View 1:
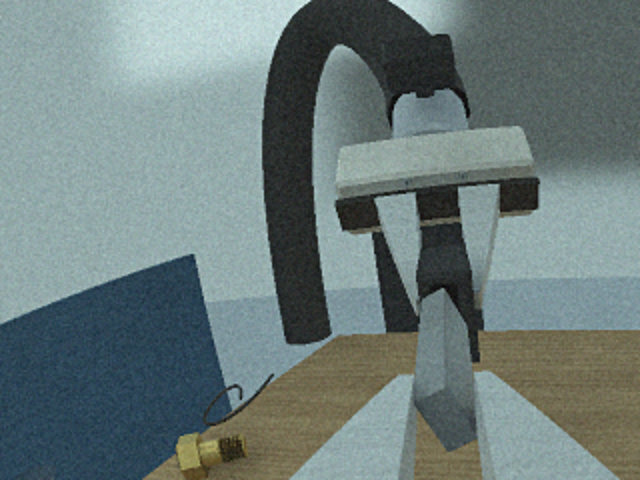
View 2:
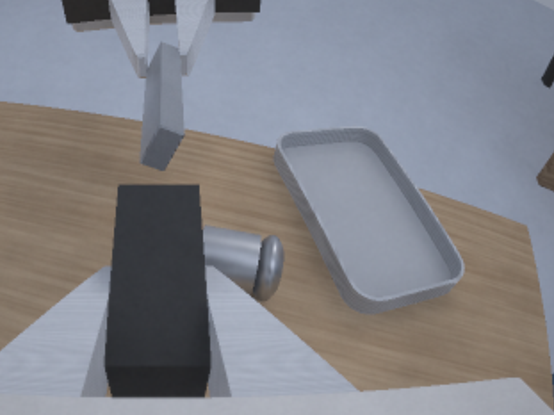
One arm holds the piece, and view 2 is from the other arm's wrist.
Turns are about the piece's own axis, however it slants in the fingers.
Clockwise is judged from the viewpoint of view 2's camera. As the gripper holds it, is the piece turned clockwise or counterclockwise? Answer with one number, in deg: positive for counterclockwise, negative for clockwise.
-28
